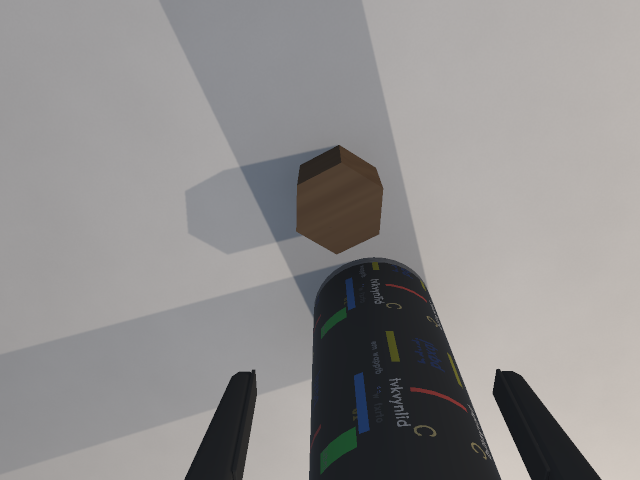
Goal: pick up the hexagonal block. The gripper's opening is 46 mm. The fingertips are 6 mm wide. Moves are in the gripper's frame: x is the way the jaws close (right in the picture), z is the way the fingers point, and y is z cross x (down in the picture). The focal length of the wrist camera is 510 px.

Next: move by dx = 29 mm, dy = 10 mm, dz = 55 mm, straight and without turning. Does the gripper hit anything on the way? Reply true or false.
false

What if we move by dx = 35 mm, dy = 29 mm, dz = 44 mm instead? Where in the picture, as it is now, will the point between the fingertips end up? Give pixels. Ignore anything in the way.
(476, 363)

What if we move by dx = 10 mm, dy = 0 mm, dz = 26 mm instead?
(406, 309)

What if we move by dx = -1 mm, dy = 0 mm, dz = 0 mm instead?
(367, 381)

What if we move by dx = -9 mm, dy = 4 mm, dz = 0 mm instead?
(328, 395)

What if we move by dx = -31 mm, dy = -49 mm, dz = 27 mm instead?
(220, 99)

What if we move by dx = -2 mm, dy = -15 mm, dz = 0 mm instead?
(366, 314)

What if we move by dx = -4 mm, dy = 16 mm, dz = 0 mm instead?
(351, 443)
